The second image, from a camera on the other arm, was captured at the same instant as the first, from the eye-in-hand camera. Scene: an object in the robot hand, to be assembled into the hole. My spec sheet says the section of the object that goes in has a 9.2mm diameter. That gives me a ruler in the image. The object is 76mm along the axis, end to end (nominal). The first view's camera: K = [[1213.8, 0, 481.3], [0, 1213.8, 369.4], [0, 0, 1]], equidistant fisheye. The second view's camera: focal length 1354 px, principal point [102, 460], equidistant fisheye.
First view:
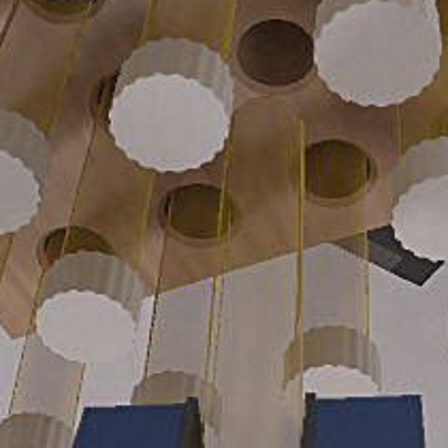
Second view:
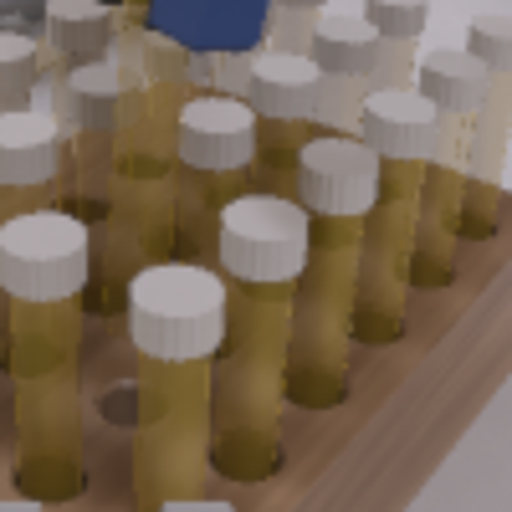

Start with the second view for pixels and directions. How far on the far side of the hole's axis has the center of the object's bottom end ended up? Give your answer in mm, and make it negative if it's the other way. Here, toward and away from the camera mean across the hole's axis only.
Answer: 0.3
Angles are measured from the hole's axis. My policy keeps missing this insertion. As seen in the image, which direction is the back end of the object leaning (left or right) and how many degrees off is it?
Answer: Right, 3.3 degrees
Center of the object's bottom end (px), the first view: [266, 125]
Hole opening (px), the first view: [275, 57]
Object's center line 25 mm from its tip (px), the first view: [259, 253]
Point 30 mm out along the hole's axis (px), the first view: [263, 202]
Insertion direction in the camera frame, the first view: [-0.08, -0.74, 0.67]
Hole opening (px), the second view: [132, 402]
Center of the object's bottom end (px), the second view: [131, 324]
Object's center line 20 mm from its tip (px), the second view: [141, 210]
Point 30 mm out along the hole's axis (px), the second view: [134, 242]
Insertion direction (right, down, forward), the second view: [0.00, 0.74, 0.67]
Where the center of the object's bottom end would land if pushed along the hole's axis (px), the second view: [130, 401]
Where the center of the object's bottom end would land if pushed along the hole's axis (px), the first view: [272, 58]
